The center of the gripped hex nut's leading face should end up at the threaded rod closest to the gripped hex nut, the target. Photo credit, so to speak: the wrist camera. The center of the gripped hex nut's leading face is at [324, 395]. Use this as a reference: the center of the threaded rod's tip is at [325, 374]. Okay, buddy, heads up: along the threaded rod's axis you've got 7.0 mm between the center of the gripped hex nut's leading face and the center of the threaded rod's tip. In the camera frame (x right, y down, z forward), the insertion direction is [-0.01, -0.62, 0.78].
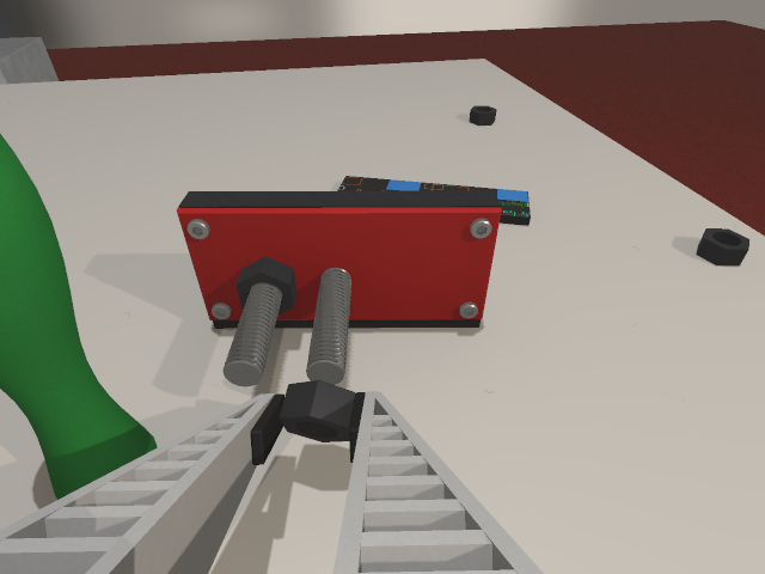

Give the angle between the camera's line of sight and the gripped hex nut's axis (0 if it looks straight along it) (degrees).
70
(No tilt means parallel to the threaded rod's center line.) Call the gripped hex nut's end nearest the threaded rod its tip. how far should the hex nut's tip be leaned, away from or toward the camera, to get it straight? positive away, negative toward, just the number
+18°
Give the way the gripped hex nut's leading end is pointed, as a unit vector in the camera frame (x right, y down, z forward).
[0.15, -0.81, 0.56]
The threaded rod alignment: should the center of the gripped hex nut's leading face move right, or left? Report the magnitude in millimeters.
0.4 mm left
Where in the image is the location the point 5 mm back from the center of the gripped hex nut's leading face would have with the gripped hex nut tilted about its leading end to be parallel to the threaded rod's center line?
[322, 412]
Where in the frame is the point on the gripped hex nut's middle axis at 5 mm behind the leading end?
[320, 415]
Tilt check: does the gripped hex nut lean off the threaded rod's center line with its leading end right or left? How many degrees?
6° right
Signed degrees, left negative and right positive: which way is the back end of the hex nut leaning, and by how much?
-6°
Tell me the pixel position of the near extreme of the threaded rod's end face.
[326, 361]
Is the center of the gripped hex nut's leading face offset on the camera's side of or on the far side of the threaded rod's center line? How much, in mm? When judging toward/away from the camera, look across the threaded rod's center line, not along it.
0.6 mm to the camera's side
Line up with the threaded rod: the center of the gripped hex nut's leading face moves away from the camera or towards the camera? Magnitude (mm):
0.6 mm away
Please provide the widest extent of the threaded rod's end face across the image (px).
38
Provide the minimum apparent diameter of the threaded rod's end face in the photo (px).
25
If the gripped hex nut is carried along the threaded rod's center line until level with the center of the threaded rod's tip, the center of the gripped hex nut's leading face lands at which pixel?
[327, 373]
